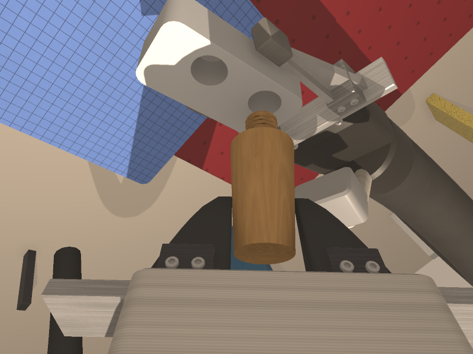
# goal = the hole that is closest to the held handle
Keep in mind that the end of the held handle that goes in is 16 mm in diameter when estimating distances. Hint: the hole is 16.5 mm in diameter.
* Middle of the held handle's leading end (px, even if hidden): (261, 121)
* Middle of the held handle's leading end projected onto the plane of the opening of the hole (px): (261, 111)

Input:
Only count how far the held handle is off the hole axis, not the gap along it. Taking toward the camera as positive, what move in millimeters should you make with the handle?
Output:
5 mm

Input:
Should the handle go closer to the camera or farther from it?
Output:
Closer
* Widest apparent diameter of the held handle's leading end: 29 px
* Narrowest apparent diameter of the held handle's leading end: 20 px
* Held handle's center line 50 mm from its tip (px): (263, 211)
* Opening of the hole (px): (264, 103)

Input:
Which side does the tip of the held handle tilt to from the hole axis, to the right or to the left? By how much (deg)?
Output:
0°
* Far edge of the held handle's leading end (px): (261, 131)
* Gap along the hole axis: 7 mm
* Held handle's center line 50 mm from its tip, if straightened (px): (264, 212)
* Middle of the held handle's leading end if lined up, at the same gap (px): (265, 113)

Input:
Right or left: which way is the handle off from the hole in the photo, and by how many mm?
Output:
Left, 2 mm

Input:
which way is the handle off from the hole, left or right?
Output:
left
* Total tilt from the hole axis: 1°
